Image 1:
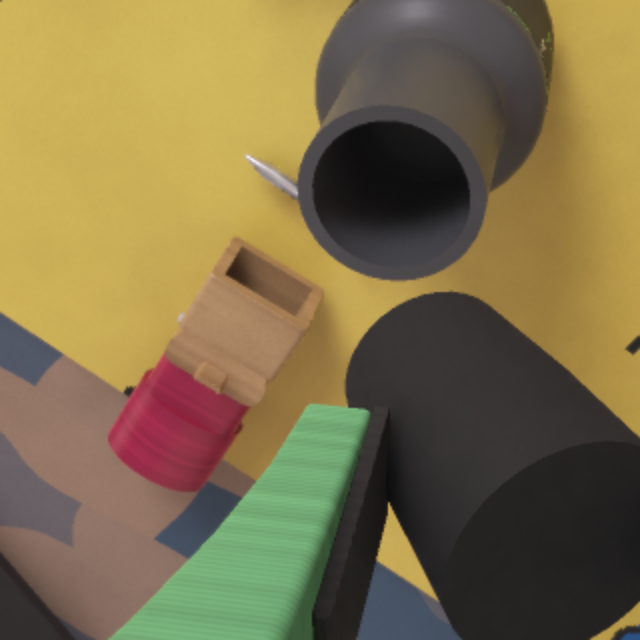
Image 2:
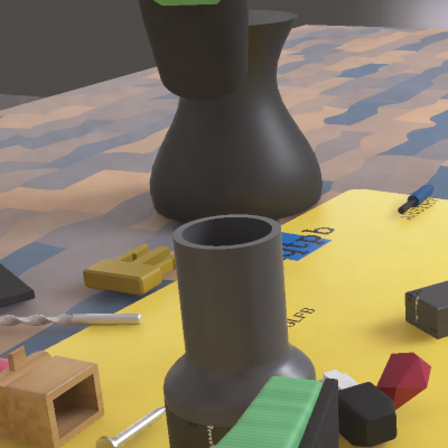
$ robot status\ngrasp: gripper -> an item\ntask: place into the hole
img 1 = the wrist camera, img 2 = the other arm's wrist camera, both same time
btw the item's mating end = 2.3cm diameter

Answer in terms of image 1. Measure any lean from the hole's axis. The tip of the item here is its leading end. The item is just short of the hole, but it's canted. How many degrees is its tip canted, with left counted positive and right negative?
+29°

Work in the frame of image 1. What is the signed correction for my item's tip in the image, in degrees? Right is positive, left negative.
29°

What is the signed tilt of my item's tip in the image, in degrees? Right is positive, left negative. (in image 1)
-29°

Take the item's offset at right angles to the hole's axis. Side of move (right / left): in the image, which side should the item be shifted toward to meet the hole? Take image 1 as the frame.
Left

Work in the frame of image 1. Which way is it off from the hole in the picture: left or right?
Right

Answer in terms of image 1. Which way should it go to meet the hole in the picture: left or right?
Left
